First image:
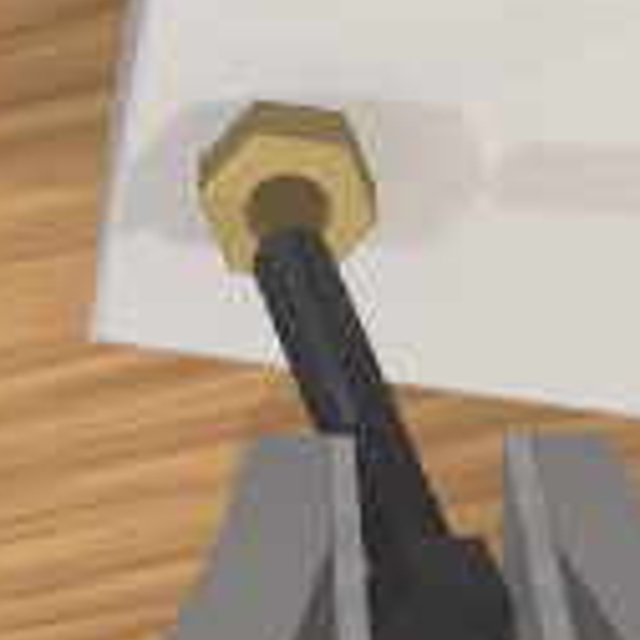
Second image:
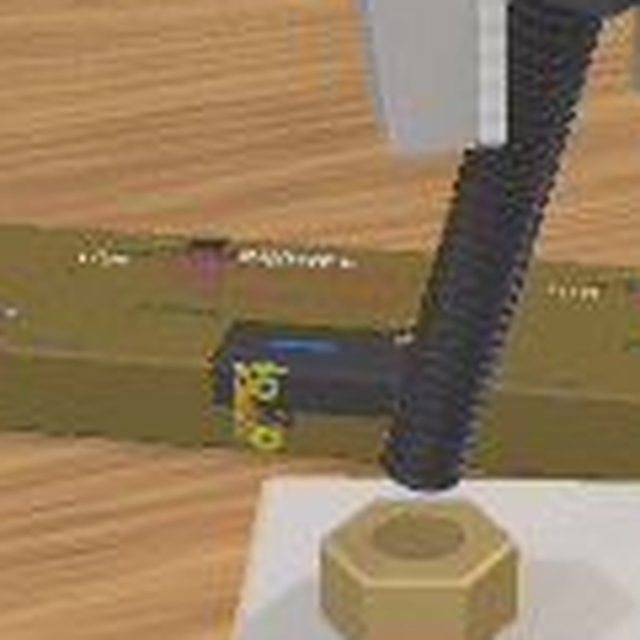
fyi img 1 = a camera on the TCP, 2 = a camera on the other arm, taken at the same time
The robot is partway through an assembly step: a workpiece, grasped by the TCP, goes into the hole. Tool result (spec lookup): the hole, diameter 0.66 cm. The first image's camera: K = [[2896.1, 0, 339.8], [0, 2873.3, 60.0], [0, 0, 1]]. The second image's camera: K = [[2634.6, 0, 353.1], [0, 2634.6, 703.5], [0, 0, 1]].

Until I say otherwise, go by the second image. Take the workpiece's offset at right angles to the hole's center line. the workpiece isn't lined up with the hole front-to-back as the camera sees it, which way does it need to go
back, away from the camera

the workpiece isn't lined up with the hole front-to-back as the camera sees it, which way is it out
forward, toward the camera

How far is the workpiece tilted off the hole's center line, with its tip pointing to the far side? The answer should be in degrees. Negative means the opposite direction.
7

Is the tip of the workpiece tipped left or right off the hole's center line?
Left
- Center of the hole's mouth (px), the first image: (288, 212)
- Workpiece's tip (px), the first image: (289, 255)
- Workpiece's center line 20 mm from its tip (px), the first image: (359, 427)
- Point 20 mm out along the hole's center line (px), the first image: (291, 345)
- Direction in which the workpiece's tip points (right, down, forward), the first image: [-0.25, -0.53, 0.81]
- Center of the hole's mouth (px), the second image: (418, 537)
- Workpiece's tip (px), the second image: (419, 468)
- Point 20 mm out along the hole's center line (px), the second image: (415, 268)
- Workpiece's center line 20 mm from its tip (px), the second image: (494, 214)
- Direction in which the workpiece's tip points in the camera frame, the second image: [-0.22, 0.74, 0.63]
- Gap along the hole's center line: 5.7 mm
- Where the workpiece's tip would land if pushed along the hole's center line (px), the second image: (419, 542)
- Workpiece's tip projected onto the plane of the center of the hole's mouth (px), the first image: (288, 220)

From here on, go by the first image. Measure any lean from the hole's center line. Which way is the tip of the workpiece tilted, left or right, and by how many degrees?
Left, 13 degrees
